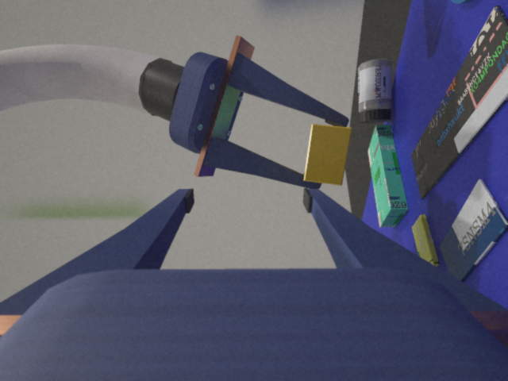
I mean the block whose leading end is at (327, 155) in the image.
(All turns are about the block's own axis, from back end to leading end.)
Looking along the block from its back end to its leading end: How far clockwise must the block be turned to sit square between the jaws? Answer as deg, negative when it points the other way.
-14

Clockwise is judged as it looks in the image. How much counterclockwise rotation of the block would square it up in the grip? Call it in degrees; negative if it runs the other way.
-14
